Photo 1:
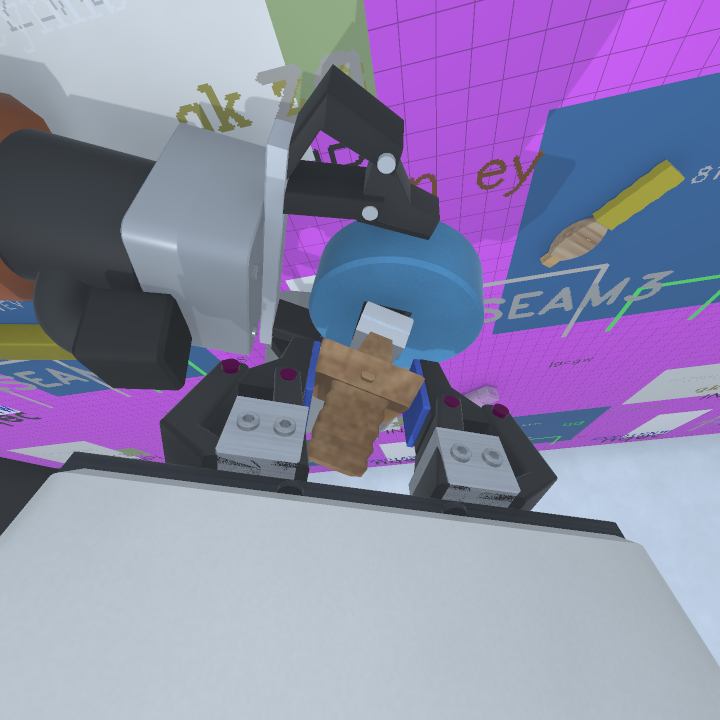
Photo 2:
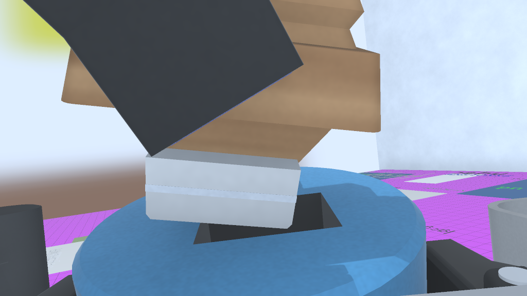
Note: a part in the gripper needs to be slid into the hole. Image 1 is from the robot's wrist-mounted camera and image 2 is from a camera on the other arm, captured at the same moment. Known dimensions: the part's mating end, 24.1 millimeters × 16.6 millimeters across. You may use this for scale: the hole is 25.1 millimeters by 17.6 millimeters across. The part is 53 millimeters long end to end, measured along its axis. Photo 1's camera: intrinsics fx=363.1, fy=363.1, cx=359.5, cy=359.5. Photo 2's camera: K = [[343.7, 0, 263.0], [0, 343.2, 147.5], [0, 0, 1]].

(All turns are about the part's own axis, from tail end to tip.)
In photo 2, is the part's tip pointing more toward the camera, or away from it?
Away

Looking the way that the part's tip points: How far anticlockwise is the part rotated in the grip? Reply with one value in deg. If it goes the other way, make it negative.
2

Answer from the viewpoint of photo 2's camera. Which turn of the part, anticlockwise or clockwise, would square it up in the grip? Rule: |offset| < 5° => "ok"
ok
